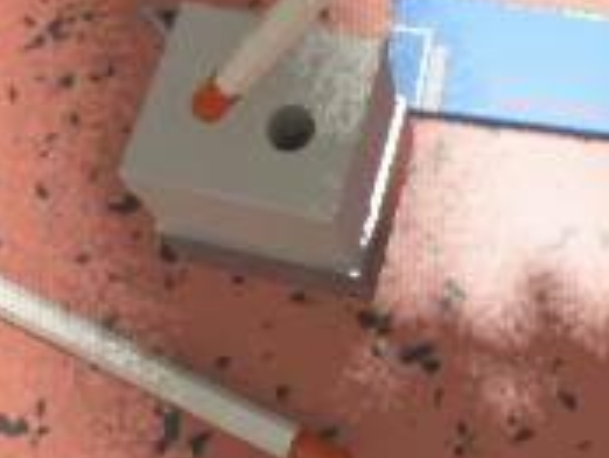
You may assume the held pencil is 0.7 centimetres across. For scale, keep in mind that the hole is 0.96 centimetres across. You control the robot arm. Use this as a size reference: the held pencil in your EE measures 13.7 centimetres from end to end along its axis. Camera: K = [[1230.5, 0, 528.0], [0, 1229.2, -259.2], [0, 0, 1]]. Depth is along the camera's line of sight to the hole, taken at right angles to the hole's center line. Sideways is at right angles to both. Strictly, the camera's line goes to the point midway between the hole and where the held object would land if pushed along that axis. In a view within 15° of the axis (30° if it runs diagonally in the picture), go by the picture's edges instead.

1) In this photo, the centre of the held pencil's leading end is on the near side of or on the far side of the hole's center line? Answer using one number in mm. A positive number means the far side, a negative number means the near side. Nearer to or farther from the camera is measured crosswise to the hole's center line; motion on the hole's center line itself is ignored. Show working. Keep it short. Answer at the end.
Lower end at (206, 107), hole at (290, 127)
Gap along the axis ≈ 8.4 mm
Pushed straight in, it lands at (214, 121)
Its miss has a component of 45.4 px to the far side
Scale that way ≈ 4.76 px/mm
Offset = 45.4 / 4.76 = 9.5 mm
So: +9.5

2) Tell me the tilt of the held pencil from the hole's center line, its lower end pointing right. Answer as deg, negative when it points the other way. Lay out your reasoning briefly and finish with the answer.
Lower end at (206, 107)
30 mm back along its center line: (265, 42)
If it were straight, that would be at (172, 53)
The difference has a component of 86.9 px right
At about 6.0 px/mm, that's 86.9 / 6.0 = 14.5 mm
Its top leans asin(14.5 / 30) = 29° that way, so its lower end points left
So: -29

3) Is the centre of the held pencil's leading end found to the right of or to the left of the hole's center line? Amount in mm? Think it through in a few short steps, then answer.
Lower end at (206, 107), hole at (290, 127)
Gap along the axis ≈ 8.4 mm
Pushed straight in, it lands at (214, 121)
Its miss has a component of 63.8 px left
Scale that way ≈ 5.31 px/mm
Offset = 63.8 / 5.31 = 12.0 mm
So: Left, 12.0 mm
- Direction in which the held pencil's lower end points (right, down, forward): [-0.52, 0.58, 0.63]
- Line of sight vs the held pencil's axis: 29°
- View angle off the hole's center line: 19°
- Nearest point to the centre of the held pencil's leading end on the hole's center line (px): (284, 114)
